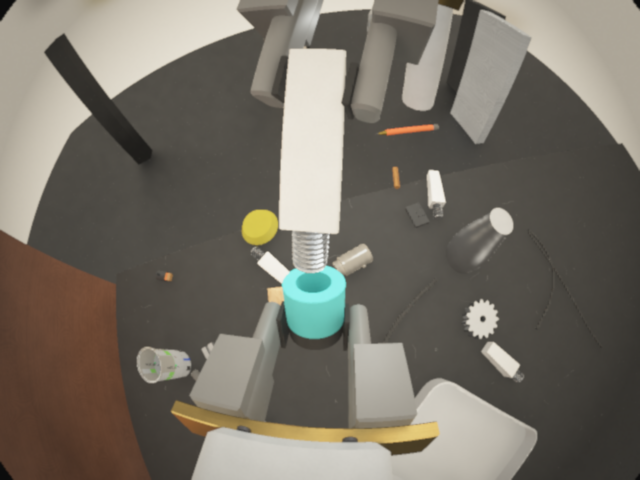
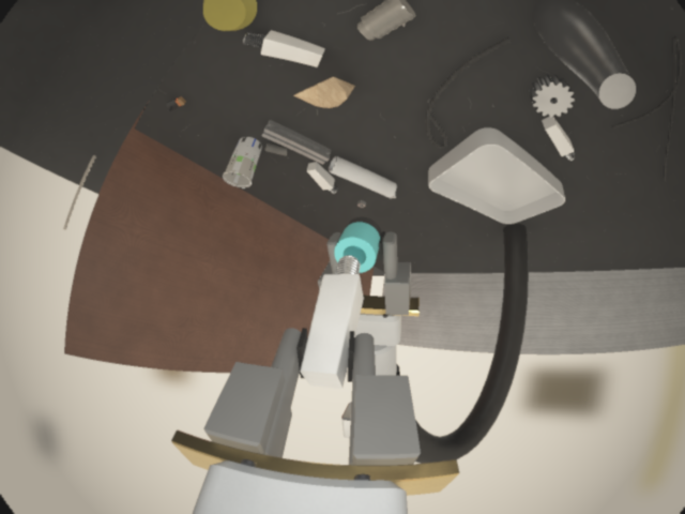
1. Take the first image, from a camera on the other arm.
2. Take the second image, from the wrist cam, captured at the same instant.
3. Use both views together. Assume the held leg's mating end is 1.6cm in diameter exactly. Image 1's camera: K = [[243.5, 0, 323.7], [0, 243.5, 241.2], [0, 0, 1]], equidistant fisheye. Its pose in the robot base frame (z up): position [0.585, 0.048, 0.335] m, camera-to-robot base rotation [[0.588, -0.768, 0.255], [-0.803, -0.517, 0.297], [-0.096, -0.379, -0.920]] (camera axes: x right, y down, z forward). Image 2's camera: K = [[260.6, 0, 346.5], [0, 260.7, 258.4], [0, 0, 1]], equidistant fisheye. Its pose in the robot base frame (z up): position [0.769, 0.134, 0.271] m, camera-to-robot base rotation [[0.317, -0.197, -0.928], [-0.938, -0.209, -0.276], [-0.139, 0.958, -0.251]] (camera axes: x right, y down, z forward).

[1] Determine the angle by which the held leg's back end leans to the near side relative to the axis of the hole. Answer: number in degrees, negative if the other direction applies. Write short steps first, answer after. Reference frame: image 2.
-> Leading end at (349, 264)
50 mm back along its center line: (335, 321)
If it were straight, that would be at (327, 316)
The difference has a component of 2.4 px to the far side
At about 1.14 px/mm, that's 2.4 / 1.14 = 2.1 mm
Its back end leans asin(2.1 / 50) = 2° that way, so its leading end points to the near side
Answer: -2
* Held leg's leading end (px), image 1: (309, 263)
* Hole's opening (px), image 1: (313, 281)
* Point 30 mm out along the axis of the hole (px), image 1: (310, 224)
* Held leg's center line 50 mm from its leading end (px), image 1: (314, 152)
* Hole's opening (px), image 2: (354, 256)
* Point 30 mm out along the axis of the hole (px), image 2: (344, 282)
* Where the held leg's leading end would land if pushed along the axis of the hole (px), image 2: (352, 255)
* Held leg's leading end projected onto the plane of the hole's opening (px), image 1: (310, 281)
